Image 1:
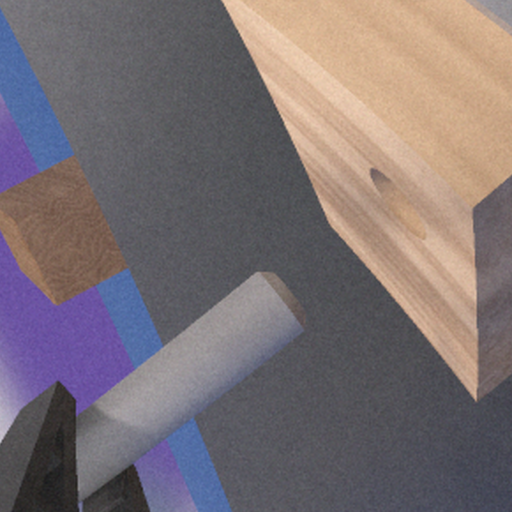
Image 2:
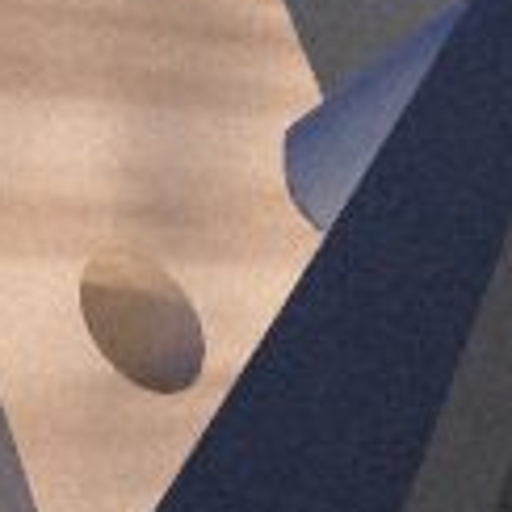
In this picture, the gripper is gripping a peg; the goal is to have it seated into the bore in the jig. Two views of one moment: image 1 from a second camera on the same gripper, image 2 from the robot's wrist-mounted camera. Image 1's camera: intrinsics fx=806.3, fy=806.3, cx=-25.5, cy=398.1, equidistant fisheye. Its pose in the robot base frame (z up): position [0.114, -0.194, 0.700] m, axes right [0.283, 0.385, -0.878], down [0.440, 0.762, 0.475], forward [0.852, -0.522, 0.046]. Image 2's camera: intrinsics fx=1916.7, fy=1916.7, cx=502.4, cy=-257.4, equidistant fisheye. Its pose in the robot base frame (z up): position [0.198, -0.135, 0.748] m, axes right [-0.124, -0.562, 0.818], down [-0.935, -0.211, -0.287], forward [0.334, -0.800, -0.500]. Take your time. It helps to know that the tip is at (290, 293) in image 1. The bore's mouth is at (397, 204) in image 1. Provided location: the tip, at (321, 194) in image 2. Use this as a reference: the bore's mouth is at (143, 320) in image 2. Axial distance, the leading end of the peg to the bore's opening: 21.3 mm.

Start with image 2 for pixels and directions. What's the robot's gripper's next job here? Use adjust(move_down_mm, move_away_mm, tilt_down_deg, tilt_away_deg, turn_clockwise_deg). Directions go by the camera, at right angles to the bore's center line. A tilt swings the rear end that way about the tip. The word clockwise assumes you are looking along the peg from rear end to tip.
adjust(0.4, 0.0, 1, 0, 0)
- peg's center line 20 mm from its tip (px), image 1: (185, 376)
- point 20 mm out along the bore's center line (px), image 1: (295, 286)
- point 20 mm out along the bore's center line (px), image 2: (312, 206)
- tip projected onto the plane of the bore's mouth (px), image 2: (140, 316)
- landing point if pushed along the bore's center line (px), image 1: (398, 205)
